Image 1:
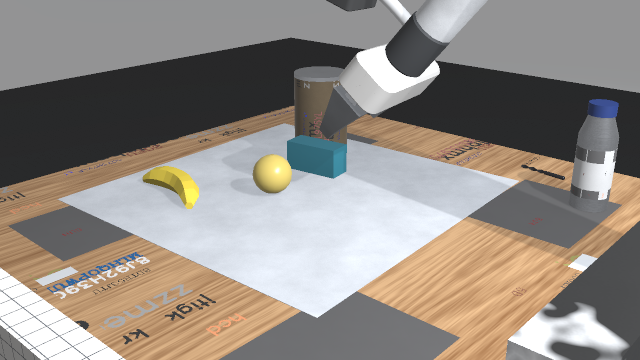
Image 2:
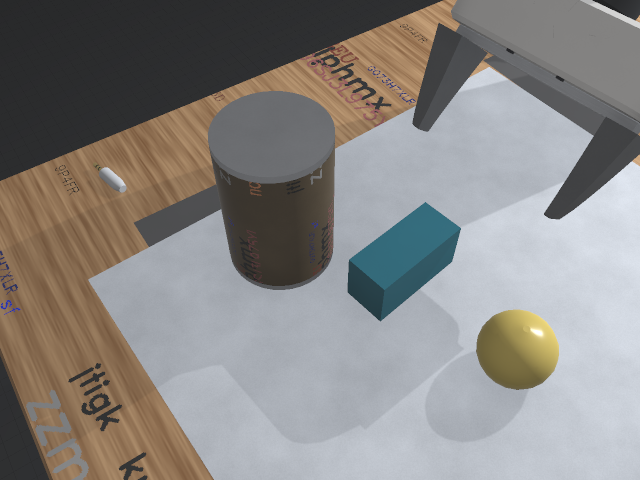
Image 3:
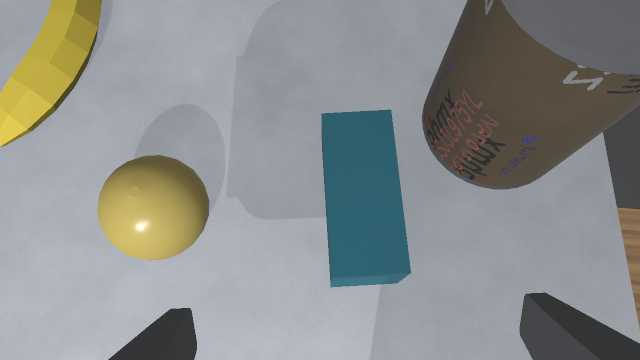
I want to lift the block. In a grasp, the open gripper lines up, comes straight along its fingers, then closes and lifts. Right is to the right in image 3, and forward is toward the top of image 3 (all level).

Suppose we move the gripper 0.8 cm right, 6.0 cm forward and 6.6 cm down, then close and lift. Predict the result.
It's held firmly, and lifts cleanly.

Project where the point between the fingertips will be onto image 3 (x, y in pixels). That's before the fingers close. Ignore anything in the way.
(361, 195)

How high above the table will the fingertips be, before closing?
0.8 cm

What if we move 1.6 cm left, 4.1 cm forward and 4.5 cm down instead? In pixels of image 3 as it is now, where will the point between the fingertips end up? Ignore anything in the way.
(310, 223)

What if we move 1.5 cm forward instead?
(356, 269)

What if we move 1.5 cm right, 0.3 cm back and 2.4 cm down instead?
(397, 330)

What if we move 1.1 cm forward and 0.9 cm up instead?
(358, 278)
